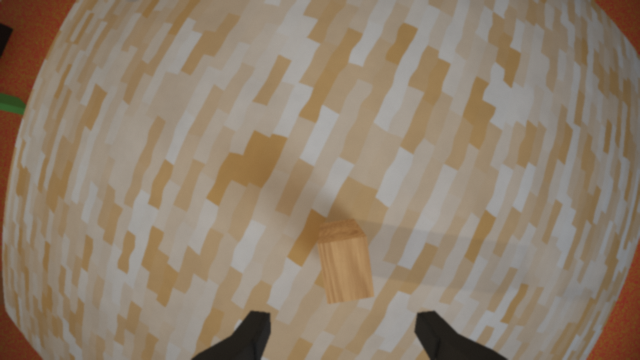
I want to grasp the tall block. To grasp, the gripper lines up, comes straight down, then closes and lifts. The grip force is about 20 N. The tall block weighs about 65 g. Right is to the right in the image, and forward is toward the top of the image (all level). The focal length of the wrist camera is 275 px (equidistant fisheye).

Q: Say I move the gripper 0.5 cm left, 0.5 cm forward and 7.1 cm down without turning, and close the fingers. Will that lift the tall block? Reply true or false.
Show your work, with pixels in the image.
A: Open fingertips: (283, 269) and (381, 271)
Their height above the table: 6.1 cm
Way in: clear.
The fingers overlap it by 2.2 cm from their tips.
Width at the pads: 3.3 cm
Once gripped, the pads press on it head-on.
Weight: about 65 g
Center of mass: (343, 254), 0.8 cm horizontally from the middle of where it's gripped
The pads can hold that.
Answer: true

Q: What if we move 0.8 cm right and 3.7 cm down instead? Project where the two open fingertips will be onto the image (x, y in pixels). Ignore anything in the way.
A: (295, 294) and (410, 293)

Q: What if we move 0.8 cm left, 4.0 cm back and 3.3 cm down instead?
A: (272, 349) and (381, 351)

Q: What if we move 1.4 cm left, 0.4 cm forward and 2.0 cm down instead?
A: (253, 296) and (382, 300)

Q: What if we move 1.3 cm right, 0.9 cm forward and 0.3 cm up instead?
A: (297, 309) and (444, 304)
